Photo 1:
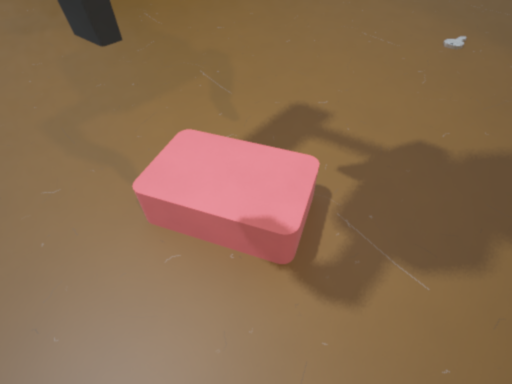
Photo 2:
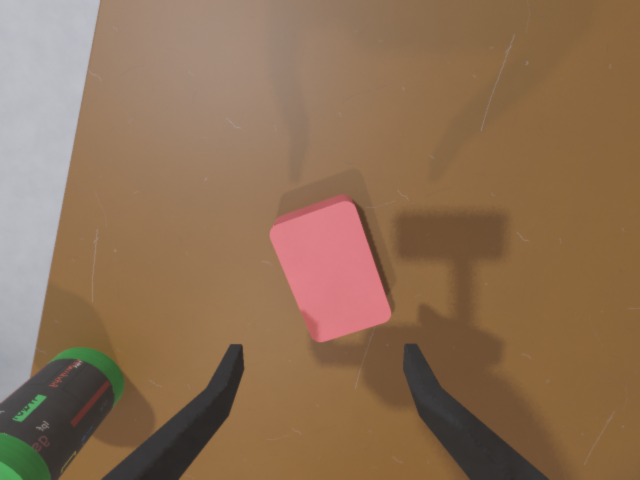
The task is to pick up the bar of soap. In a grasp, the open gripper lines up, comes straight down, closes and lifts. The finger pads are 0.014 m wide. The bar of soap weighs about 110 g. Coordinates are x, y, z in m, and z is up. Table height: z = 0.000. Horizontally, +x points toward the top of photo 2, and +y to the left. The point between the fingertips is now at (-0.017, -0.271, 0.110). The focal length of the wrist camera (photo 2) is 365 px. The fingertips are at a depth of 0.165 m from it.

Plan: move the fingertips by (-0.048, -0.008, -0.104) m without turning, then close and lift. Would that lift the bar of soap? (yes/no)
no
